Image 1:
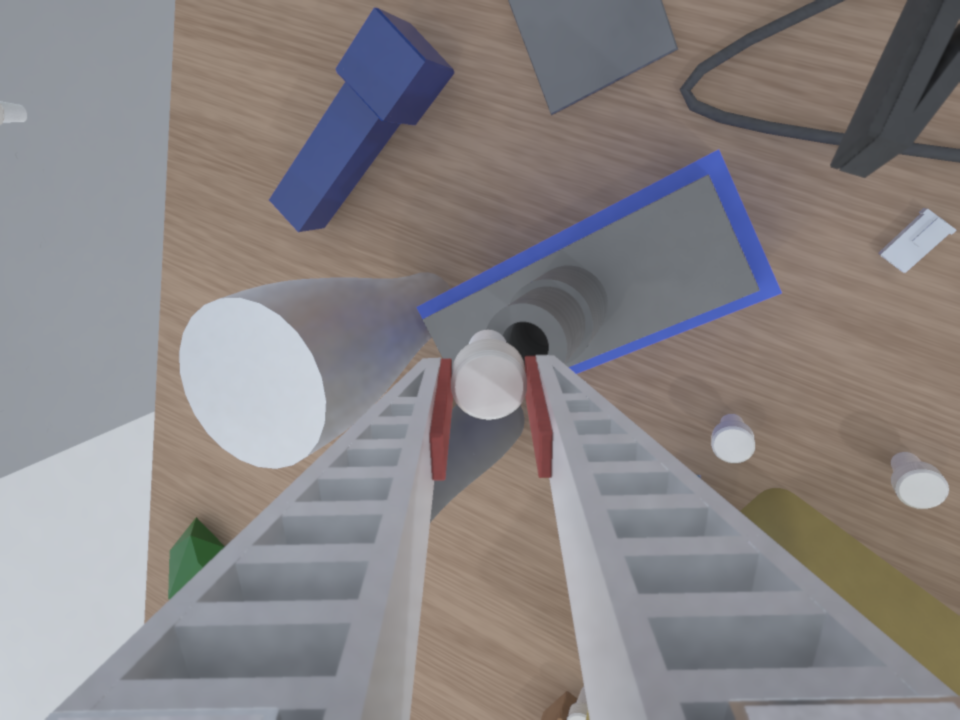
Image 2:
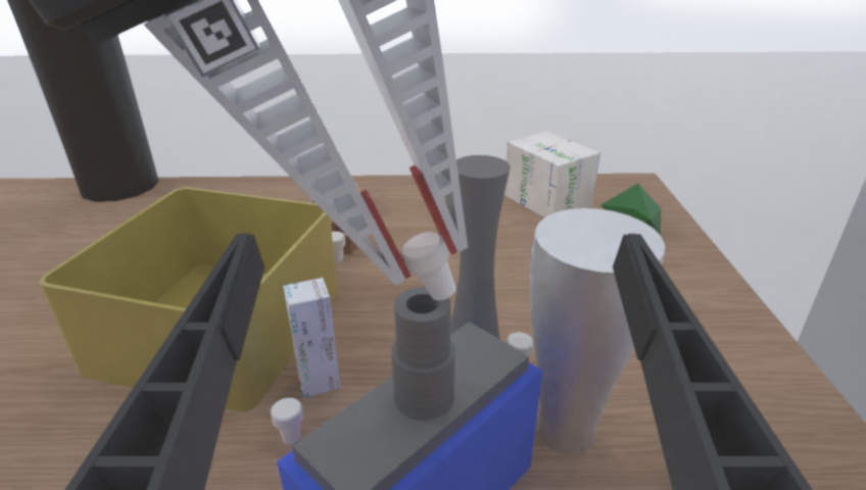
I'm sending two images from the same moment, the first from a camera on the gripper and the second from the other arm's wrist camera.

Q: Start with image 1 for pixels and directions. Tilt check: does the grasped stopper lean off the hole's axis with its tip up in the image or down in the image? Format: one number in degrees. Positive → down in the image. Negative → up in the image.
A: -4
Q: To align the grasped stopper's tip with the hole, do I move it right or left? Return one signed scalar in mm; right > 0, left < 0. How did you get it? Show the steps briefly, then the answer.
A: Tip at (487, 347), hole at (524, 345)
Gap along the axis ≈ 3.3 mm
Pushed straight in, it lands at (492, 344)
Its miss has a component of 32.7 px left
Scale that way ≈ 3.72 px/mm
Offset = 32.7 / 3.72 = 8.8 mm
So: +8.8
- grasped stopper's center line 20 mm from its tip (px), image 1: (488, 380)
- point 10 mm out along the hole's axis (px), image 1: (512, 357)
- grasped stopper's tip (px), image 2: (443, 291)
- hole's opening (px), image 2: (422, 303)
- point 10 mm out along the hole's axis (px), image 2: (422, 282)
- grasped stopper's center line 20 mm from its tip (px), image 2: (424, 251)
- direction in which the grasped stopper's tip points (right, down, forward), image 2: [0.36, 0.78, 0.51]
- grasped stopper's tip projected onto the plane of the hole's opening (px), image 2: (443, 298)
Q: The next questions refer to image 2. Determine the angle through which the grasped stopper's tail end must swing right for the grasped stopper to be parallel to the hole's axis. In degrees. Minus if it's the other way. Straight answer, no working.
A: +21
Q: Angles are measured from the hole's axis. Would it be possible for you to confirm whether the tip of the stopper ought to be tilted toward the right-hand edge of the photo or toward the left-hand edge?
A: It ought to be tilted toward the left-hand edge.
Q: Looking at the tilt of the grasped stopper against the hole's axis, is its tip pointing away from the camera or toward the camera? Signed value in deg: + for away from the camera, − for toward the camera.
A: +2
